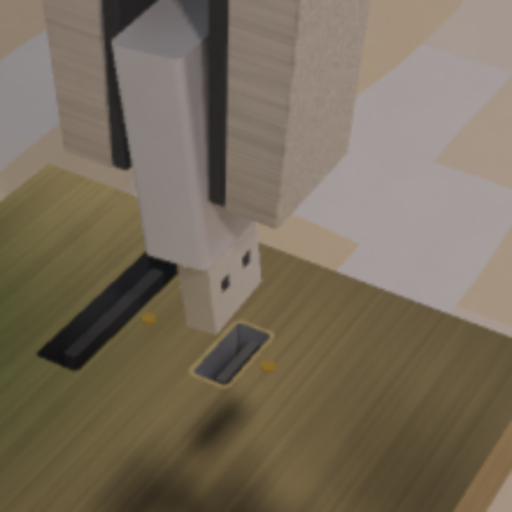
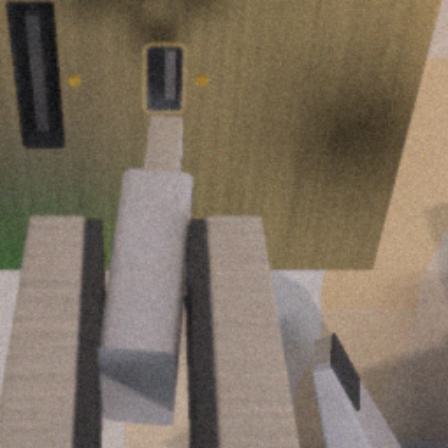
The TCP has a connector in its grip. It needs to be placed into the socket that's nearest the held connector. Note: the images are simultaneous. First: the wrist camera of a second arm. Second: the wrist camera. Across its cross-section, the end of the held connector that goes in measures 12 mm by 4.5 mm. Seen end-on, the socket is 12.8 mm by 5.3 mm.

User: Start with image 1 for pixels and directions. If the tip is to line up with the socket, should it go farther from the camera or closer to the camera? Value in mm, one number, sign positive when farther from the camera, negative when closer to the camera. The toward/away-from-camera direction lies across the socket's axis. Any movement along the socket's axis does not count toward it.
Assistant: 2.7

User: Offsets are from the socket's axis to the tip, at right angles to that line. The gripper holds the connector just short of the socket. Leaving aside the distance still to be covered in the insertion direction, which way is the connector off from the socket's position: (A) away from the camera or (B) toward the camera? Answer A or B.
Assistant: B

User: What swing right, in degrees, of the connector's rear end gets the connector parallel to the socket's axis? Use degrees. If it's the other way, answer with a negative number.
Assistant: 7

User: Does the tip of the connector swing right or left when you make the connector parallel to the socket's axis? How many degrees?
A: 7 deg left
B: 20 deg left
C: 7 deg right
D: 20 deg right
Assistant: A

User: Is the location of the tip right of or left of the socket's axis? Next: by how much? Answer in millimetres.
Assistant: 1.3 mm left

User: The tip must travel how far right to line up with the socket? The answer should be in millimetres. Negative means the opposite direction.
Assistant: 1.3

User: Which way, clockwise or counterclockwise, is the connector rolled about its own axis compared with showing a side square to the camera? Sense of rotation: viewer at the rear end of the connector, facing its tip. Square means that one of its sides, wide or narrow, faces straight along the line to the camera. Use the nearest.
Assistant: clockwise
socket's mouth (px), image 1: (232,353)
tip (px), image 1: (224,304)
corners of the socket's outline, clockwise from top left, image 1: (238,322), (272,335), (226,386), (191,372)
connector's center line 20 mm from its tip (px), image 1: (208,163)
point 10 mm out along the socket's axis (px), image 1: (235,292)
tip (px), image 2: (166,142)
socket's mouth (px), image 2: (164,79)
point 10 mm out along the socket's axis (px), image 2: (165,127)
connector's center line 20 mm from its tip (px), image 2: (152,260)
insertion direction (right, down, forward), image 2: [0.00, -0.69, 0.72]
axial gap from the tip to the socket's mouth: 10.1 mm
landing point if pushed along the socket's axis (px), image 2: (165,94)
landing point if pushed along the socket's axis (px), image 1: (222,366)

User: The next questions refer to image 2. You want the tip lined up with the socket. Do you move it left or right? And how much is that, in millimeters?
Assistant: 0.0 mm

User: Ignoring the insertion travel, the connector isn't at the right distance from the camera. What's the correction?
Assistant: Bring it closer to the camera.
